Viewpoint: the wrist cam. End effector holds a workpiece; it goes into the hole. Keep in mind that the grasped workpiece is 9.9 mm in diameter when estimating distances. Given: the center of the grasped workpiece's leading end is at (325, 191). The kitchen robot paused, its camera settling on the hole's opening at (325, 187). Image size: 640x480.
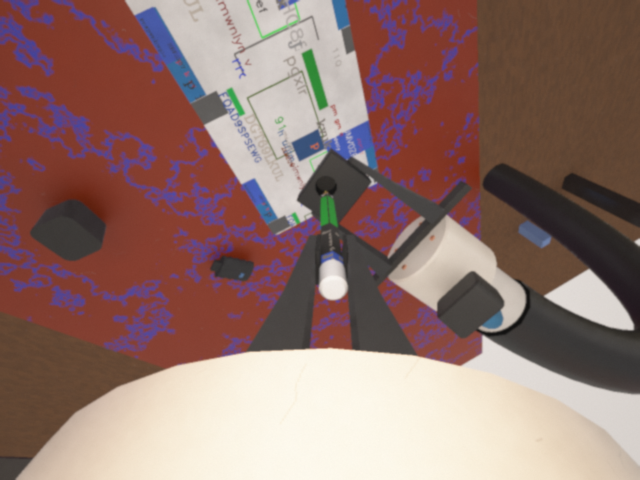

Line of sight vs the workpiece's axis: 14.1 degrees
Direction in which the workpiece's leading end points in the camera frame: [0.00, -0.41, 0.91]
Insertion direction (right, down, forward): [0.02, -0.42, 0.91]
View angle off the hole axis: 13.6 degrees
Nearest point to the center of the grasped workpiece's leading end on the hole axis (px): (325, 187)
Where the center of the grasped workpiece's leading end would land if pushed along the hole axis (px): (326, 190)

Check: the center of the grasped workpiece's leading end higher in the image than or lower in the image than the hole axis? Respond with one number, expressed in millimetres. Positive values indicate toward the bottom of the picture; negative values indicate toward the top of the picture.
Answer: 3.0

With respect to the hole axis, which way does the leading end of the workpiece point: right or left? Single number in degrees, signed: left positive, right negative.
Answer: 1.4

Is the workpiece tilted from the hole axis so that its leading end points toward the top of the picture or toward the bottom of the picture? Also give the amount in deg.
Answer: Down, 0.4 degrees
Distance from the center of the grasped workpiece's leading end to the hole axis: 3.0 mm
